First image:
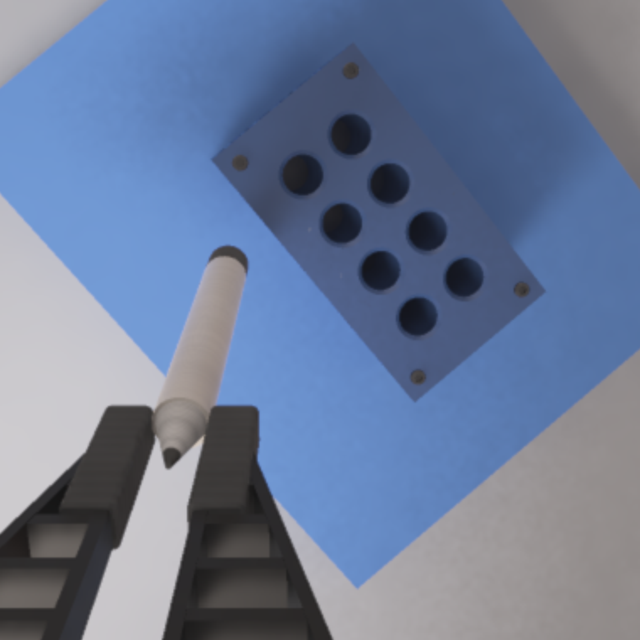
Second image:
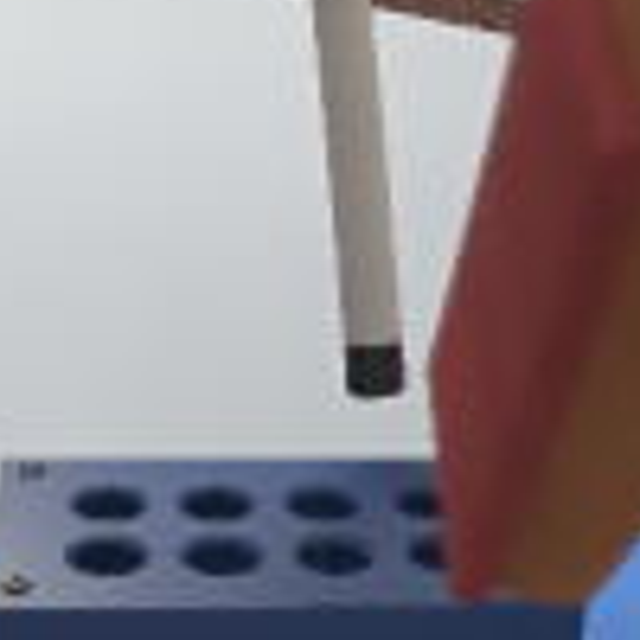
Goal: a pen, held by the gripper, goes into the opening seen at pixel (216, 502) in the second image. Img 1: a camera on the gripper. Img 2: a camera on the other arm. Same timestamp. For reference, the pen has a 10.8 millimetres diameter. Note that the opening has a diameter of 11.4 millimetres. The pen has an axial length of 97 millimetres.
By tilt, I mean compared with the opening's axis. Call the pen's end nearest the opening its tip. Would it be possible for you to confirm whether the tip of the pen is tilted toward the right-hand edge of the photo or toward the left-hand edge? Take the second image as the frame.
It is tilted toward the right-hand edge.
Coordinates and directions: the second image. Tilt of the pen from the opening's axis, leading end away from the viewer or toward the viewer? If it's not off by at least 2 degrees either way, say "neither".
toward
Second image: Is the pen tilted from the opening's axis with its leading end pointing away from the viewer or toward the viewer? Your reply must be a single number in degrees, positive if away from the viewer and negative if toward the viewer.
-14
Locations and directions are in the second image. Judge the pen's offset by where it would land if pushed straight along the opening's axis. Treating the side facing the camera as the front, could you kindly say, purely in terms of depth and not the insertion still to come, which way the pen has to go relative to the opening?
Toward the front
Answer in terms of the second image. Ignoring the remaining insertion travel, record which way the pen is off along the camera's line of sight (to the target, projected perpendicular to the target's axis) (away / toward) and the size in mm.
Away, 34.1 mm
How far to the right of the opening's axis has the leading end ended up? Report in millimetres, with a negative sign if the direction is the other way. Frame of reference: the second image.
26.7
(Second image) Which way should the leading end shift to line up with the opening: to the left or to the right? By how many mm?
26.7 mm left
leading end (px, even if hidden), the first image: [228, 262]
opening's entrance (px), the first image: [381, 271]
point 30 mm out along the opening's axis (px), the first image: [405, 286]
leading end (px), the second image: [377, 394]
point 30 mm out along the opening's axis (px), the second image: [220, 331]
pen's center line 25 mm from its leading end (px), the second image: [365, 256]
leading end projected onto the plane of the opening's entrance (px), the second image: [375, 423]
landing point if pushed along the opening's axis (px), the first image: [228, 260]
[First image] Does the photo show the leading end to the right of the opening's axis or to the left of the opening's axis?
left
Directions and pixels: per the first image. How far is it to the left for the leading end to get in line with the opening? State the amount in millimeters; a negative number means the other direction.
-43.1
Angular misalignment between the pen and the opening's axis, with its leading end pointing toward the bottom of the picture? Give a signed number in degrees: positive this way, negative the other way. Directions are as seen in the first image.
-13
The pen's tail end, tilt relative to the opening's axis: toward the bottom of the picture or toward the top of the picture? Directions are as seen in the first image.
down
